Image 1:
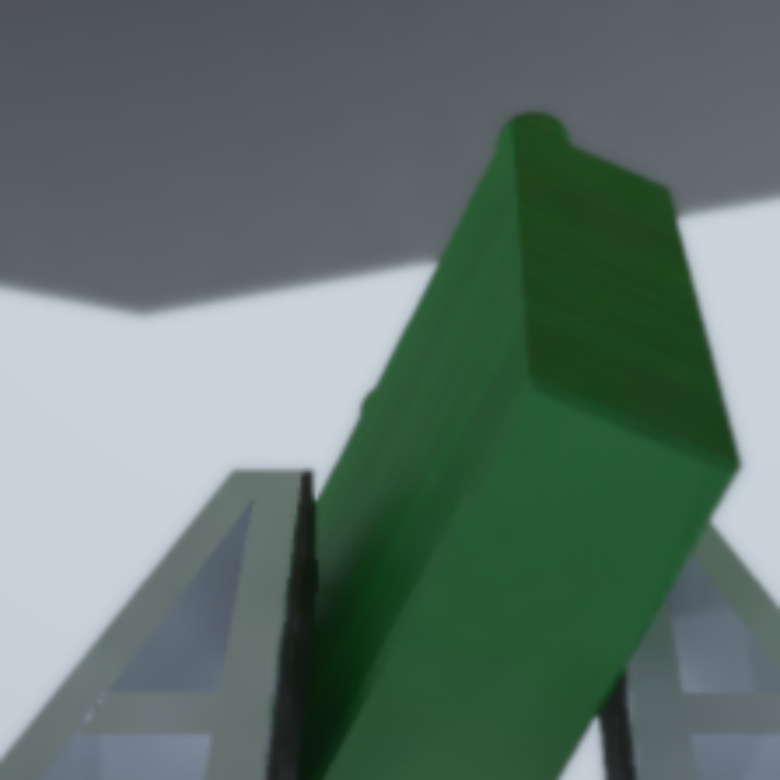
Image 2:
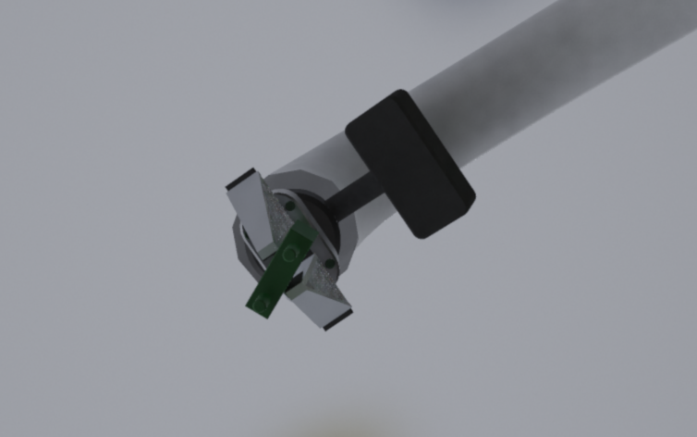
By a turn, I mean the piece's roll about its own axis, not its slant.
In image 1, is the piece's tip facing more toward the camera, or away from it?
Away

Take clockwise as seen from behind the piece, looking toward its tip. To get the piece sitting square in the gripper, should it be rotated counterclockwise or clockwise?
Counterclockwise

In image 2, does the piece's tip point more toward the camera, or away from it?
Toward

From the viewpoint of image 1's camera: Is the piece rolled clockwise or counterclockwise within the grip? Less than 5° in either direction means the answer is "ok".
Clockwise

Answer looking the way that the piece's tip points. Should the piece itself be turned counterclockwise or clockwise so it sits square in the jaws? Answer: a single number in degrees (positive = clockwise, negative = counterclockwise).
-25

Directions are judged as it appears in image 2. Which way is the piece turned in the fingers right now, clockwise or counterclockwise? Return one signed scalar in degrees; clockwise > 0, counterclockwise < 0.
-25
